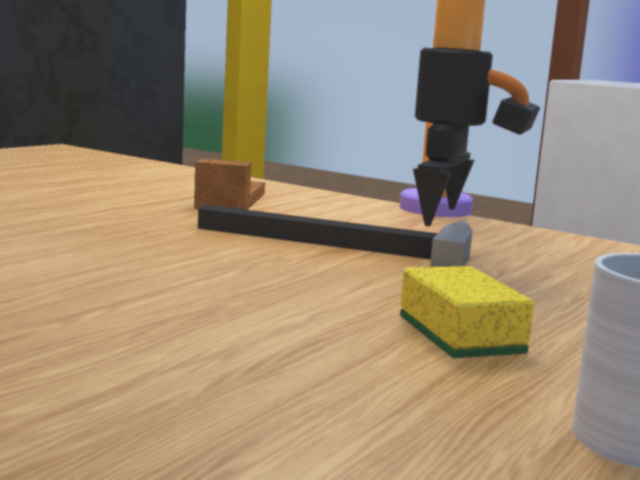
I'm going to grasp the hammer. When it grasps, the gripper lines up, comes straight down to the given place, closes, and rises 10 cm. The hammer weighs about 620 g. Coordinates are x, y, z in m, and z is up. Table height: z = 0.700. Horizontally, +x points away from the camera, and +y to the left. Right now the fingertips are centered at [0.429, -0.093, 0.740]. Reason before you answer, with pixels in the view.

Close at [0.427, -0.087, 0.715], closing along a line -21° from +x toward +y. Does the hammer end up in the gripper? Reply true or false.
Open fingertips: [419, 251] and [443, 233]
Their height above the table: 0.015 m
Way in: clear.
The fingers overlap it by 0.006 m from their tips.
Width at the pads: 0.025 m
Once gripped, the pads press on it about 5° from head-on.
Weight: about 620 g
Center of mass: [435, 243], 0.005 m horizontally from the middle of where it's gripped
The pads can hold that.
Answer: true
